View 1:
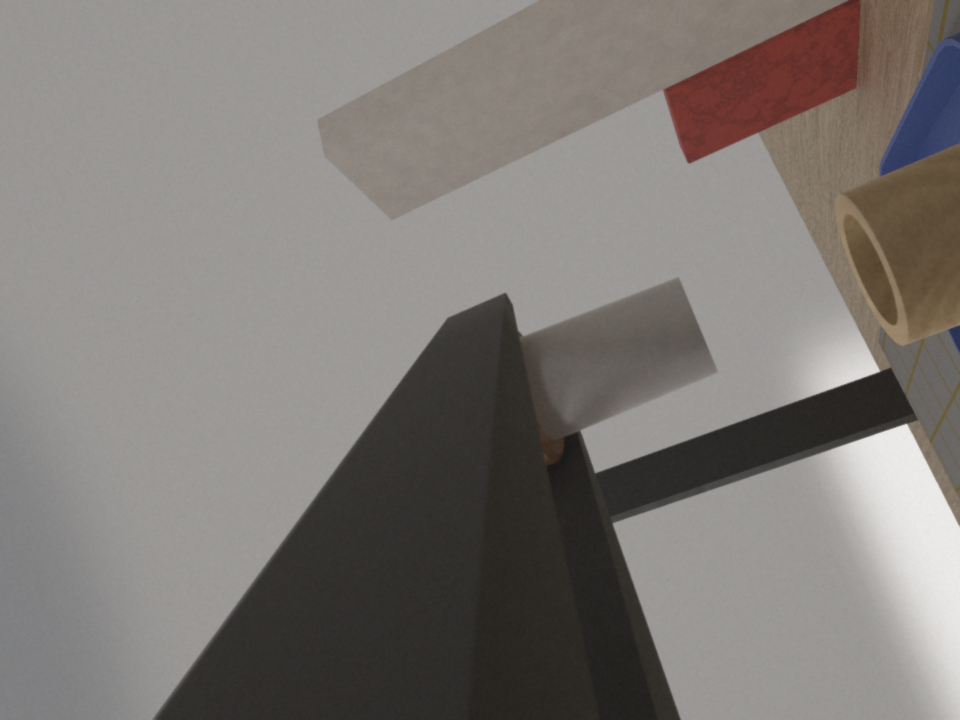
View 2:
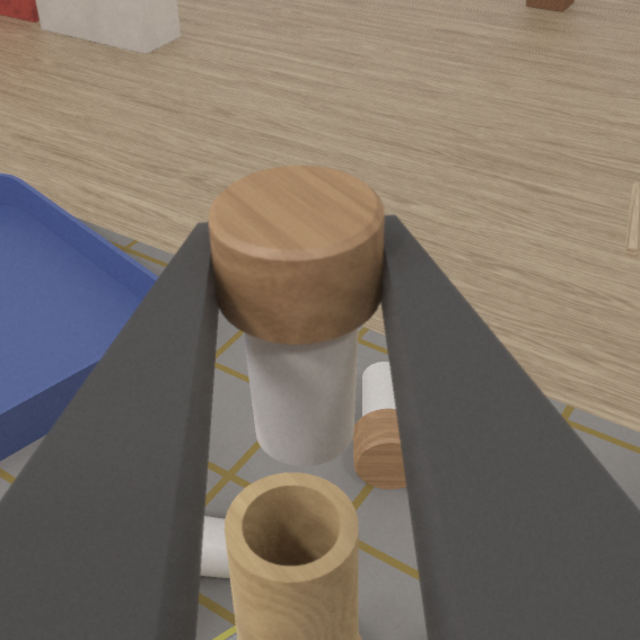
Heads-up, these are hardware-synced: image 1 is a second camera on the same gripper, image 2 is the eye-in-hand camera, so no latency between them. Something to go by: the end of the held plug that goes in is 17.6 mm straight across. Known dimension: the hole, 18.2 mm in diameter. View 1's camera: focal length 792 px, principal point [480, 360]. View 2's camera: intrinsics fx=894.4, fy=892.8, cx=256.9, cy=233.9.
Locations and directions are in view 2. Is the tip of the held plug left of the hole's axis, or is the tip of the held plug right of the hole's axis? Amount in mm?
3 mm right

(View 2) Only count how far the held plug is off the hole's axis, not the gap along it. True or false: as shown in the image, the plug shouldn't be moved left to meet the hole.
False

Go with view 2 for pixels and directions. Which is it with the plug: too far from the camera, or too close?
Too close to the camera, 2 mm.

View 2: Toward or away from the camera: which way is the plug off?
Toward the camera

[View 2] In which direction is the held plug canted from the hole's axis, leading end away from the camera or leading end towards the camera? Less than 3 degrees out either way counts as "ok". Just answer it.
ok
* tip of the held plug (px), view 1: [698, 324]
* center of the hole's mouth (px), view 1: [869, 269]
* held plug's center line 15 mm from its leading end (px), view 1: [608, 360]
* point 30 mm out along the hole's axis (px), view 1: [678, 344]
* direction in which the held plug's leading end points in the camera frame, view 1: [0.89, -0.37, -0.26]
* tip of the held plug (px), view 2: [304, 429]
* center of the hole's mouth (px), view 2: [291, 523]
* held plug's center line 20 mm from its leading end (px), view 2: [300, 335]
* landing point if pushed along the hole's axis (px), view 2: [309, 531]
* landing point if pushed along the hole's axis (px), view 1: [869, 257]

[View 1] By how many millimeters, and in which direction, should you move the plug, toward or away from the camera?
3 mm away from the camera

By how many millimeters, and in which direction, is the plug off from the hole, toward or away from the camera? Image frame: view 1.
3 mm toward the camera
